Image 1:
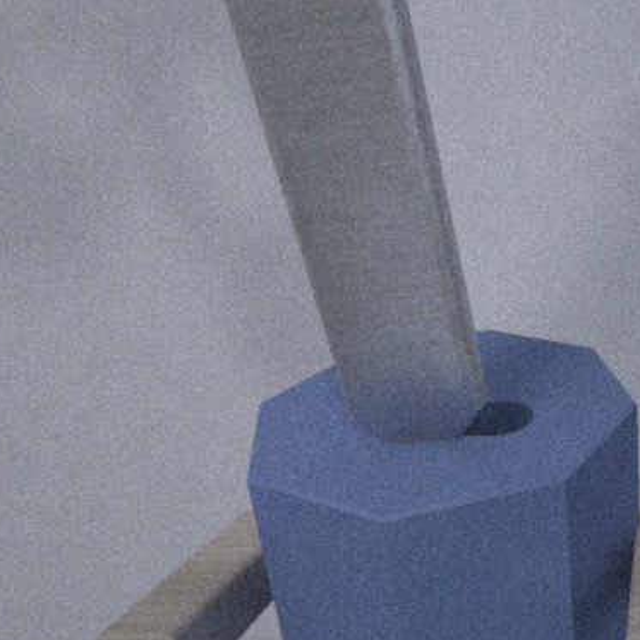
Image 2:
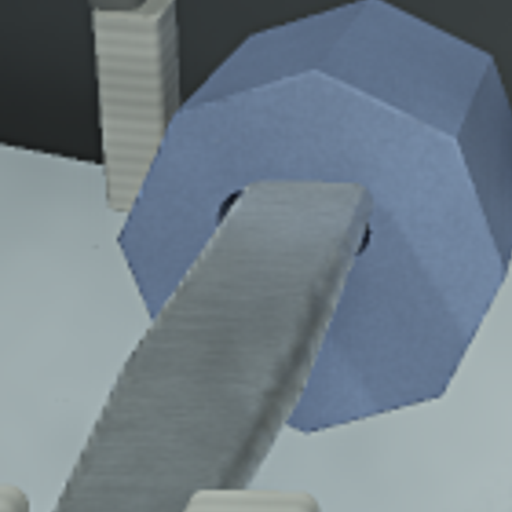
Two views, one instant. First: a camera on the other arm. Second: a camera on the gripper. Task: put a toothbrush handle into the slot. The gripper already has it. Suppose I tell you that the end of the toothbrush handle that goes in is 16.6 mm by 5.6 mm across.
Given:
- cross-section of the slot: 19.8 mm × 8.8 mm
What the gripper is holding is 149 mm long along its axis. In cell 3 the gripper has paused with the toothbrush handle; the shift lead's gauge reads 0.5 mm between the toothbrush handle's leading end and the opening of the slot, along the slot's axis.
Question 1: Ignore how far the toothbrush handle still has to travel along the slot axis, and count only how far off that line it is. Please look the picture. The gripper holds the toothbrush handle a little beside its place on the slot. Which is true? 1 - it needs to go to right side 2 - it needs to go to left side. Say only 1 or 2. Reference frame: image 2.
2

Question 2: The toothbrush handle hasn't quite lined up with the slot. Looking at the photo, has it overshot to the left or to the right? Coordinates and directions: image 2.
It has overshot to the right.
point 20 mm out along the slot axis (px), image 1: [439, 270]
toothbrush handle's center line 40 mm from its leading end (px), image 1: [343, 104]
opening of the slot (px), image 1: [456, 418]
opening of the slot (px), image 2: [293, 226]

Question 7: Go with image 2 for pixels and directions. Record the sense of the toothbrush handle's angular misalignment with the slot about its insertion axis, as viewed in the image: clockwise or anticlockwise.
anticlockwise

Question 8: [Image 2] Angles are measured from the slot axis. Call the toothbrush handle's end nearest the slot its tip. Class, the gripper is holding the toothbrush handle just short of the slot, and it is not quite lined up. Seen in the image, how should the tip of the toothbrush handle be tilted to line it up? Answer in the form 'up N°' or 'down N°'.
up 5°
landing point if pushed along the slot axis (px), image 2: [312, 192]

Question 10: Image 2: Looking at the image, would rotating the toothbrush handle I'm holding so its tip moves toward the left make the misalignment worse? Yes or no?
Yes

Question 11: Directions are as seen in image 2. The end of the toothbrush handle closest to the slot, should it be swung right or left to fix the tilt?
It should be swung right.
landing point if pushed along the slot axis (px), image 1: [427, 437]
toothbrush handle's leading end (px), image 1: [426, 433]
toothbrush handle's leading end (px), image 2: [311, 194]
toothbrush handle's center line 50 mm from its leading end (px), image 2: [235, 337]

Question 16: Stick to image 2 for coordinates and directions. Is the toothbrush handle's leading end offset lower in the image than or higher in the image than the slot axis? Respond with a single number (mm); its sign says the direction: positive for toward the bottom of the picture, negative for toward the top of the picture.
-4.6

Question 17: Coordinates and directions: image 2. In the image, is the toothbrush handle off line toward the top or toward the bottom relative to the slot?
Toward the top
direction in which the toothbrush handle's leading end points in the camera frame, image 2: [-0.01, -0.19, 0.98]
